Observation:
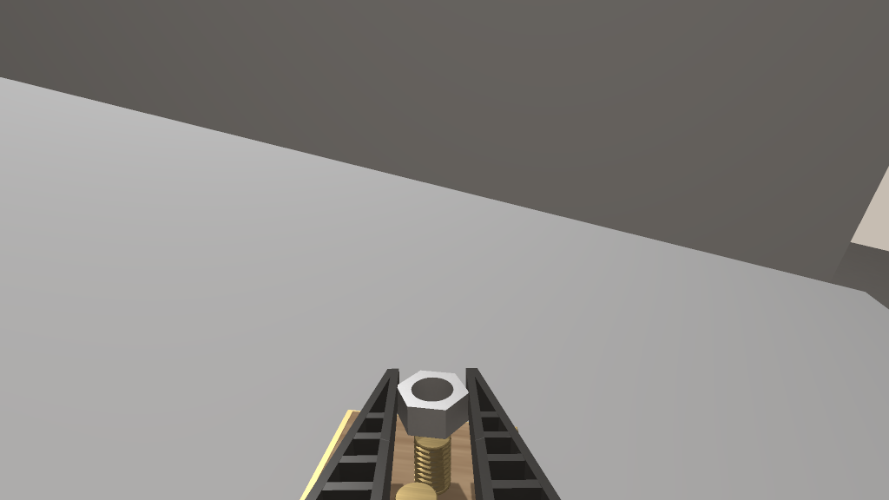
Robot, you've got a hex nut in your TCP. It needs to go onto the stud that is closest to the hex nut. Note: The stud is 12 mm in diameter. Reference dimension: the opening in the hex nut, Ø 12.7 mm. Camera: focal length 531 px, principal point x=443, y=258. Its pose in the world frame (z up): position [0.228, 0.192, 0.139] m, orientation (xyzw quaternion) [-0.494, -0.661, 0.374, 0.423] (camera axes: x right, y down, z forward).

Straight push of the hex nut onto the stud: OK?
Yes. It's lined up and straight, so push it straight on.
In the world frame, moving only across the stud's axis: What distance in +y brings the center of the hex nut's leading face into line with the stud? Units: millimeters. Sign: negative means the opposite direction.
0.0
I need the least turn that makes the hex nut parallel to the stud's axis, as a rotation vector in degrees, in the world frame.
[0, 0, 0]
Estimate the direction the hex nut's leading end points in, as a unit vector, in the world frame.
[0.00, 0.19, -0.98]
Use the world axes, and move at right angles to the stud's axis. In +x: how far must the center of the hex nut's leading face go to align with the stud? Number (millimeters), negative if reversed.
-0.2
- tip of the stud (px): x=432, y=435
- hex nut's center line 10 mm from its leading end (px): x=432, y=389
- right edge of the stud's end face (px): x=451, y=435
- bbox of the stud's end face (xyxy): [414, 424, 451, 448]
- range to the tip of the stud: 17.4 cm
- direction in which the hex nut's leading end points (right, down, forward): [0.00, 0.94, 0.34]
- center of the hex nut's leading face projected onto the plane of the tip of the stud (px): x=432, y=436
